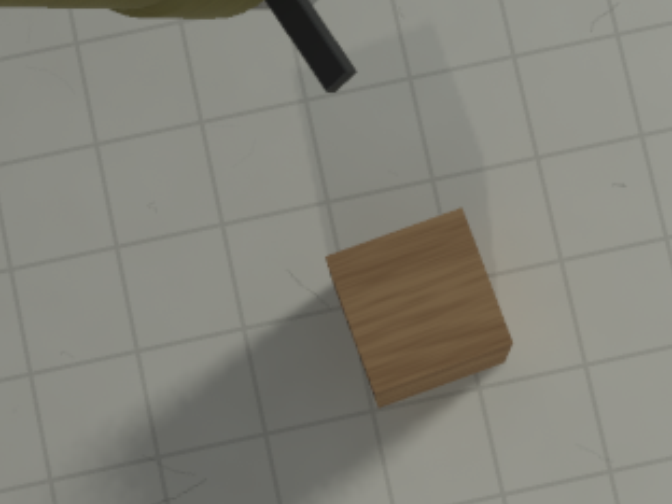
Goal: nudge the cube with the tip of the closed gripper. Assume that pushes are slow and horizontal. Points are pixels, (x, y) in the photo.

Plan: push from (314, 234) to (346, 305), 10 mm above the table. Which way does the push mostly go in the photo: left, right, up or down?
down

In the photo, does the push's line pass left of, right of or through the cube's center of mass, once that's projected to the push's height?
Left of it

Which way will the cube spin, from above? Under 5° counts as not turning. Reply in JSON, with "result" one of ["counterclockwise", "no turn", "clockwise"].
{"result": "counterclockwise"}
